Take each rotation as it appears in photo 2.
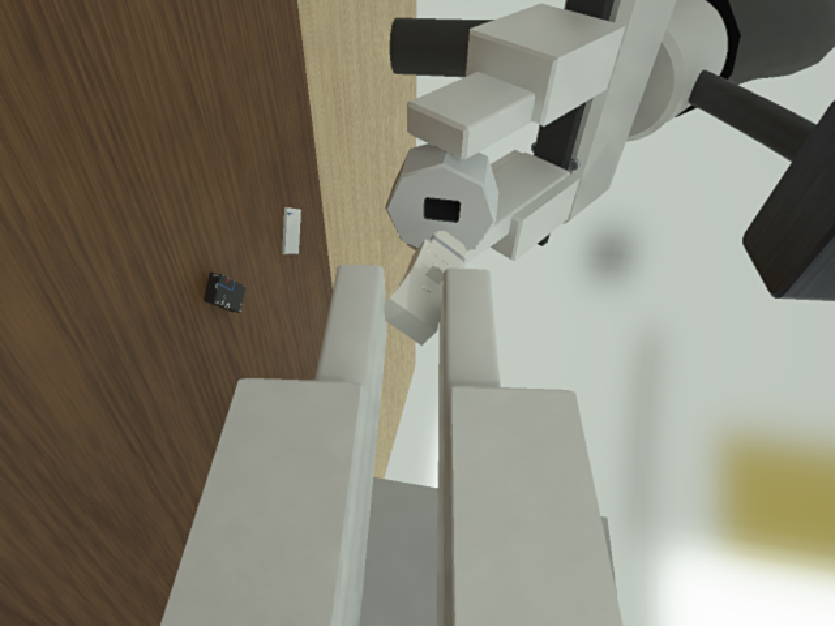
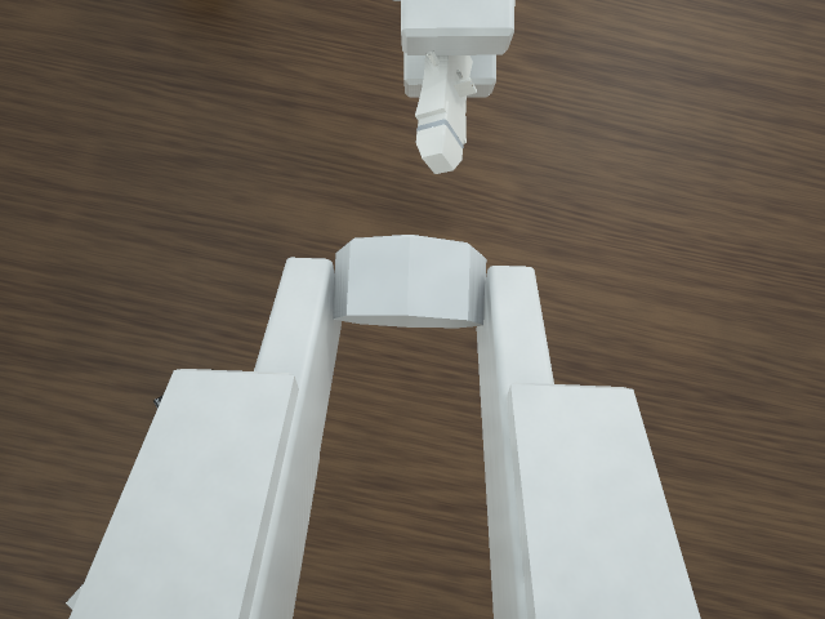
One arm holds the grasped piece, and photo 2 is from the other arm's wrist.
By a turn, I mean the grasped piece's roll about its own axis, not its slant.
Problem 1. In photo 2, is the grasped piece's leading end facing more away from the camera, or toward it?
toward

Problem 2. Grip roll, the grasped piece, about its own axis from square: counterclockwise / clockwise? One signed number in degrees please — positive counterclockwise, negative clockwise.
30

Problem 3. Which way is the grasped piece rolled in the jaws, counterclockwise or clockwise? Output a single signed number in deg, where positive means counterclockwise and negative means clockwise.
30
